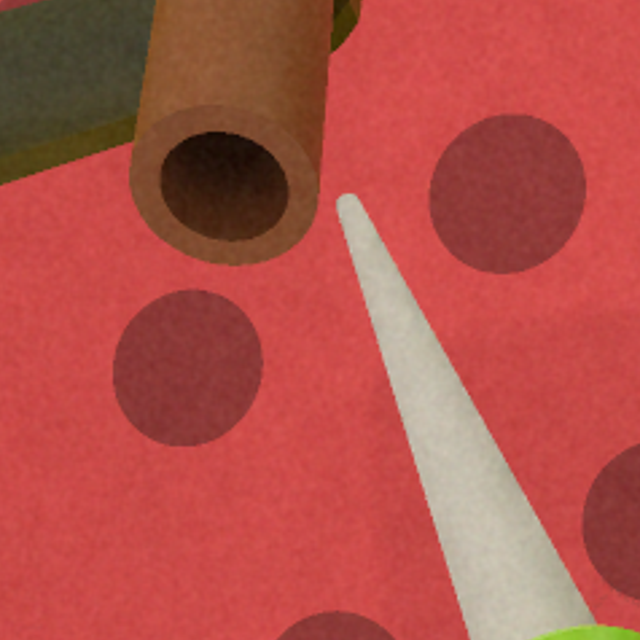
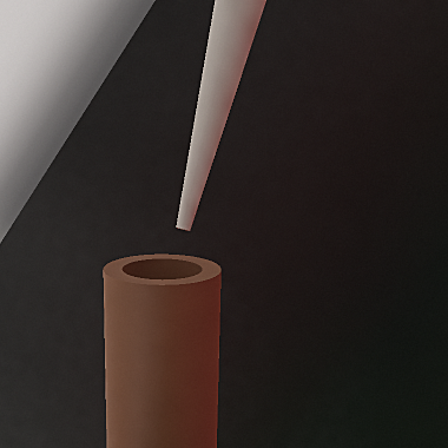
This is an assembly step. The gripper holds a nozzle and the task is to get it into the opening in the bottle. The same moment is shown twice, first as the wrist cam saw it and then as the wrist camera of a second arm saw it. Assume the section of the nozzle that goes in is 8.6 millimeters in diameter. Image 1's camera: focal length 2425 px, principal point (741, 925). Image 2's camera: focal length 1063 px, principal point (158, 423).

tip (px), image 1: (347, 203)
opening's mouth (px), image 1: (224, 187)
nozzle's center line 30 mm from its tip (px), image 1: (478, 508)
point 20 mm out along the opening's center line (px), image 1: (204, 361)
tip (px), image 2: (182, 229)
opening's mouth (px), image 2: (162, 268)
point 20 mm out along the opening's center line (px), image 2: (162, 87)
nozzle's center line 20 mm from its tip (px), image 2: (224, 63)
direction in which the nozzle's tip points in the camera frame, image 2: [-0.24, 0.96, 0.14]
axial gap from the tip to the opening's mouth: 3 mm
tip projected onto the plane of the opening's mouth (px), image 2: (182, 250)
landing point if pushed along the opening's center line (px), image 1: (348, 181)
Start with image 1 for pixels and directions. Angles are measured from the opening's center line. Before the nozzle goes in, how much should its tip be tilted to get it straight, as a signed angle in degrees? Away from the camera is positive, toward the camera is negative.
+5°
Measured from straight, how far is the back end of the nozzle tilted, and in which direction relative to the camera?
5°, away from the camera
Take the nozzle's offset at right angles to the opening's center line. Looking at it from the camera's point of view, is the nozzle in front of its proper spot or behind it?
front
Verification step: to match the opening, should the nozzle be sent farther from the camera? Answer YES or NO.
YES
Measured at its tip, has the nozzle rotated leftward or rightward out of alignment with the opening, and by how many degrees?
Leftward, 19°
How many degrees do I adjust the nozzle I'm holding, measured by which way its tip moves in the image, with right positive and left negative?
19°
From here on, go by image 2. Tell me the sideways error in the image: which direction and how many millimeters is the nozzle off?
Right, 2 mm
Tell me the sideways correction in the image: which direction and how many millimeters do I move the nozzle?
Left, 2 mm
